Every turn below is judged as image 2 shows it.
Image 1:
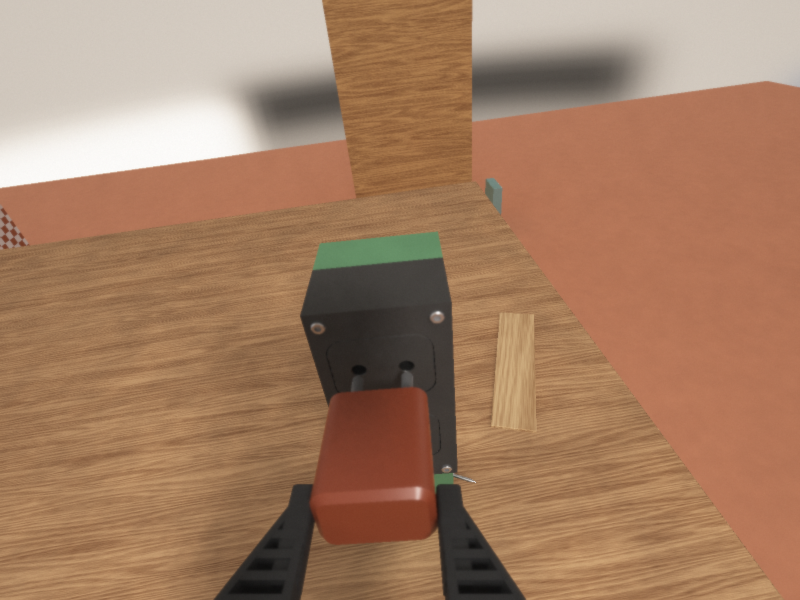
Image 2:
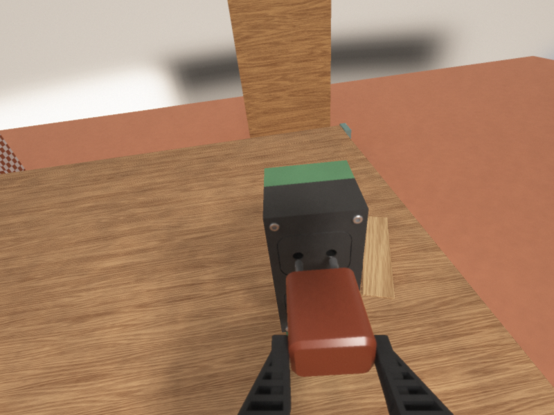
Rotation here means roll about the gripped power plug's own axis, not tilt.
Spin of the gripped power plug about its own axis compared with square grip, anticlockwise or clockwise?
anticlockwise
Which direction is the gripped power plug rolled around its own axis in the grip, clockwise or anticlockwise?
anticlockwise
